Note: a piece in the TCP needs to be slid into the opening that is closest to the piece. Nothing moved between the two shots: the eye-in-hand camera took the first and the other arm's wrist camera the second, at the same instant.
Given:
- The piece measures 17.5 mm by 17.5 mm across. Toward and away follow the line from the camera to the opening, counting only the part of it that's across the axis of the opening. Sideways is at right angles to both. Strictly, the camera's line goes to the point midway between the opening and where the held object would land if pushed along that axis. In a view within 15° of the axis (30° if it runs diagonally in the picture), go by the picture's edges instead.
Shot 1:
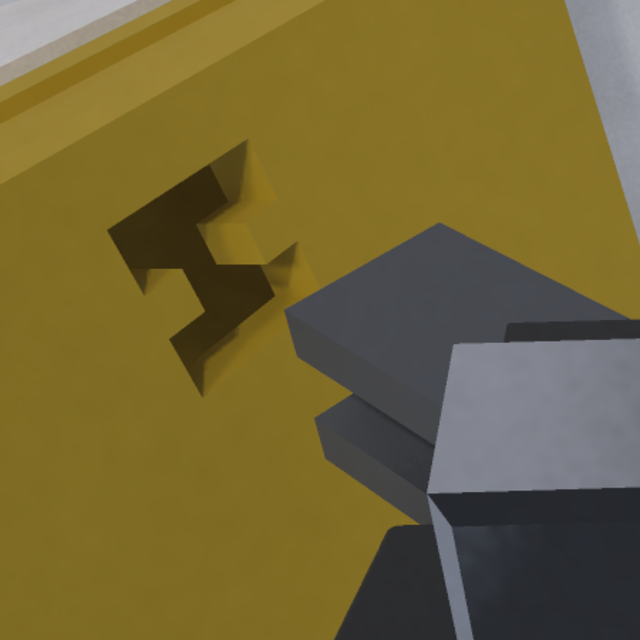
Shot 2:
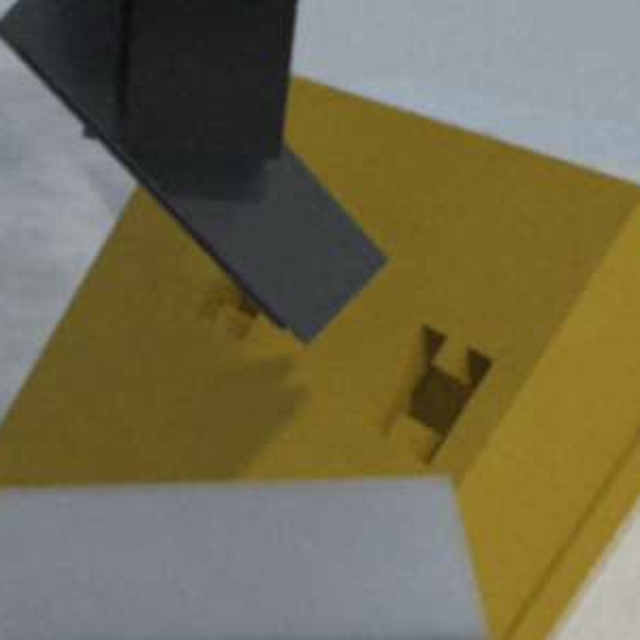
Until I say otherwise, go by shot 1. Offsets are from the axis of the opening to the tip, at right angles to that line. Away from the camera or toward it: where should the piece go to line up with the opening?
Away from it
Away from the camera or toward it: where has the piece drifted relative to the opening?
Toward it
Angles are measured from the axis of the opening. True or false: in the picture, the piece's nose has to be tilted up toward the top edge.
False
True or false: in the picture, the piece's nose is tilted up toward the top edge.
True
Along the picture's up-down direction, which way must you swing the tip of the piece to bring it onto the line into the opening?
Downward
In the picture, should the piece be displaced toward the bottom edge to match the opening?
No
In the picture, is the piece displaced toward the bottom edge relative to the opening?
Yes
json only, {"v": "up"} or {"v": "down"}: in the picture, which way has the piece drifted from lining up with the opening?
{"v": "down"}
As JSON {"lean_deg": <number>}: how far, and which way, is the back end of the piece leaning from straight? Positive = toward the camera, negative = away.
{"lean_deg": 3}
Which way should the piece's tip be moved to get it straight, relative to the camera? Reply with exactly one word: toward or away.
toward
